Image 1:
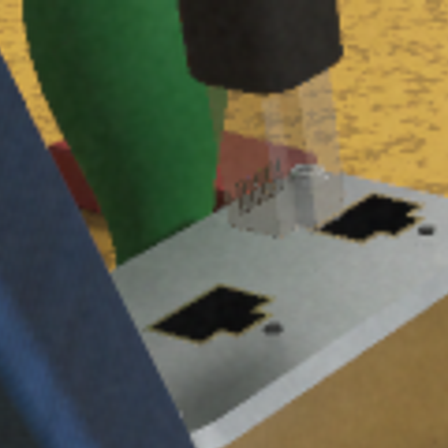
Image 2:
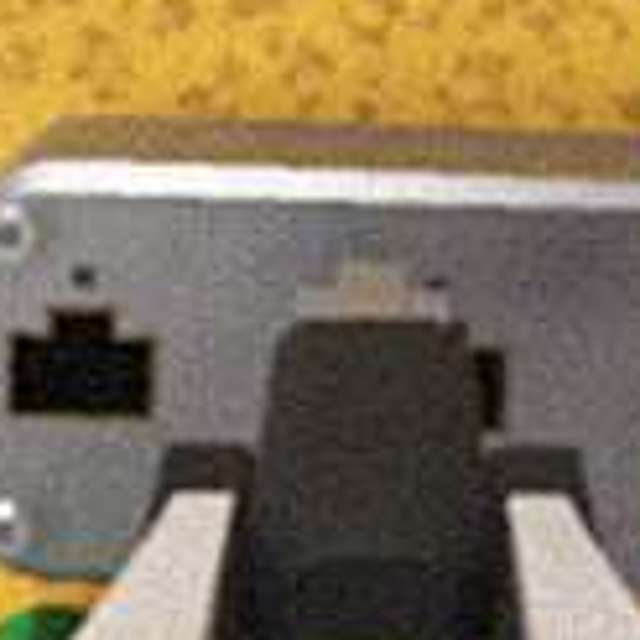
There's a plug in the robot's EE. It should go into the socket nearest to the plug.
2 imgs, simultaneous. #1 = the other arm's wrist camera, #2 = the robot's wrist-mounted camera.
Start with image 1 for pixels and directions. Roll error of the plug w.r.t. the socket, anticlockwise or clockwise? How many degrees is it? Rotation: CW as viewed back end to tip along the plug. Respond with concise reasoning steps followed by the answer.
Across its tip, its midline runs from (254, 205) to (322, 220)
Matched to the socket, that would run from (255, 205) to (322, 221)
So it's rolled about 1° anticlockwise
=> Anticlockwise, 1 degree
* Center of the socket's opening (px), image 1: (210, 313)
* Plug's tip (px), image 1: (288, 213)
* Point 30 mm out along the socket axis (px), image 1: (164, 29)
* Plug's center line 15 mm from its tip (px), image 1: (267, 68)
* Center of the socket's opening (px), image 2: (432, 388)
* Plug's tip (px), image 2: (371, 330)
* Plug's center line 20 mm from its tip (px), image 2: (371, 426)
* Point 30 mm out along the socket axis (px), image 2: (444, 538)
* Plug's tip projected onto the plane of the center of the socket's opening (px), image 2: (371, 289)
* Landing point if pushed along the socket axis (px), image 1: (301, 310)

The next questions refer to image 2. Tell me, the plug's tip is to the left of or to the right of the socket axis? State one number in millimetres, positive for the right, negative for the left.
-4.7

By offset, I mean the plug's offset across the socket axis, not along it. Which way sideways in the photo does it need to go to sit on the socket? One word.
right
